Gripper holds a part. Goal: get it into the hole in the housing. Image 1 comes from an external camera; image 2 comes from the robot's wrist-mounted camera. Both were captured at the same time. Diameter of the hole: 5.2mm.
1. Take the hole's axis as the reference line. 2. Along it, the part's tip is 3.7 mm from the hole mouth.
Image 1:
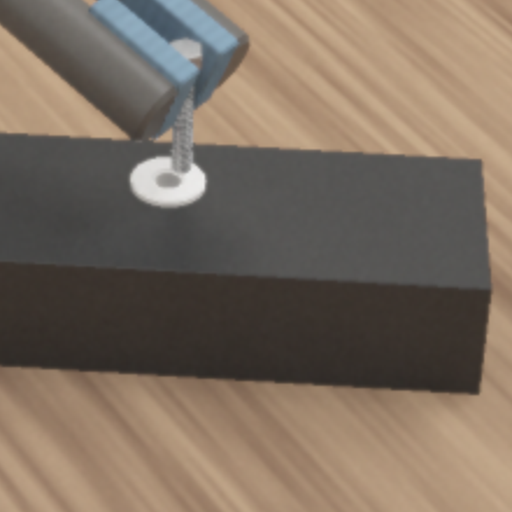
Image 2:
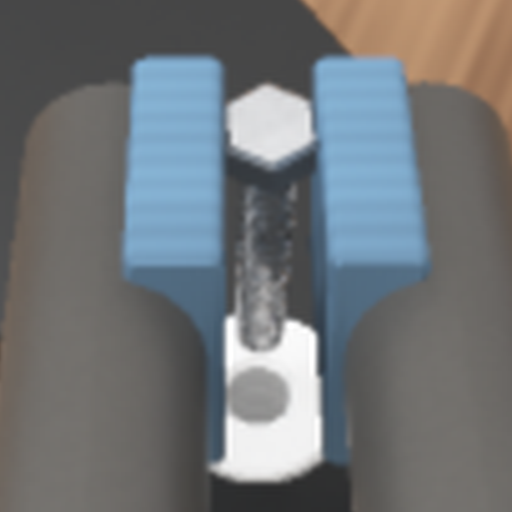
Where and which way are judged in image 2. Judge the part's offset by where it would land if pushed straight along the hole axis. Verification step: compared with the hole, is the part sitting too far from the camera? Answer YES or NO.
YES

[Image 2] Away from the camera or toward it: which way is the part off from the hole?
away
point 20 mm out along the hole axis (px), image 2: [263, 254]
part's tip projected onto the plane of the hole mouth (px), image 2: [258, 357]
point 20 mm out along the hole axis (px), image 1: [171, 92]
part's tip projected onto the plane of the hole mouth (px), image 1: [180, 184]
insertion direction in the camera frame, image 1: [-0.02, 0.84, 0.54]
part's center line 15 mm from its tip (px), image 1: [183, 104]
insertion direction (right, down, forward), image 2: [-0.01, 0.53, 0.85]
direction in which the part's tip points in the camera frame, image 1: [-0.01, 0.84, 0.54]
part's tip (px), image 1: [181, 168]
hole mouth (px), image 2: [258, 391]
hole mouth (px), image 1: [168, 178]
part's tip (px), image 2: [259, 334]

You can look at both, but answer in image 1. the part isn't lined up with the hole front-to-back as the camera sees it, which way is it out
forward, toward the camera

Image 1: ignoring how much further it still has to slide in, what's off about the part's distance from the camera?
it's too close

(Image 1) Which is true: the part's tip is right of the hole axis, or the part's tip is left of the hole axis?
right

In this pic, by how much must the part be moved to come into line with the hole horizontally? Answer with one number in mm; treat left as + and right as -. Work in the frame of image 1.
+2 mm
